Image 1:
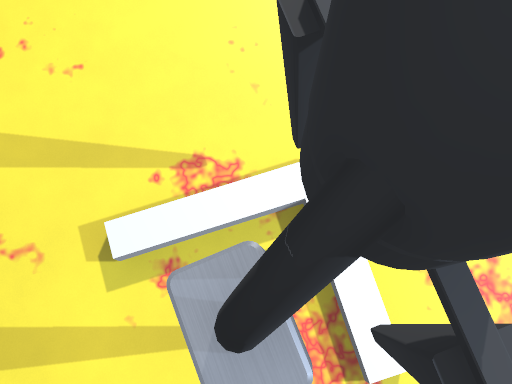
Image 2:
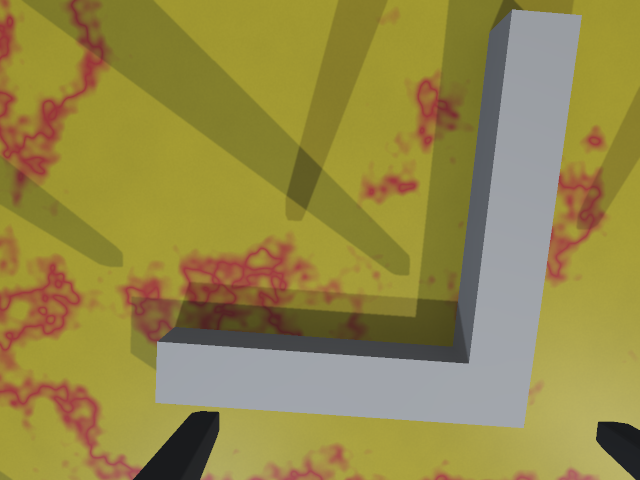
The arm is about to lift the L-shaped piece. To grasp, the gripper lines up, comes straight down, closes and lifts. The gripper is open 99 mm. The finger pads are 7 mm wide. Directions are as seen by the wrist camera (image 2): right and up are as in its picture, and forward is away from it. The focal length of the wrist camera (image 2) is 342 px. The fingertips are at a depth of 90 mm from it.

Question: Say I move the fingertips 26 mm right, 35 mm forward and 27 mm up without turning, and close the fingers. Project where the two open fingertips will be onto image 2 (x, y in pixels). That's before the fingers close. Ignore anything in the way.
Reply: [318, 294] and [589, 302]

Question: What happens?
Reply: It's held firmly, and lifts cleanly.
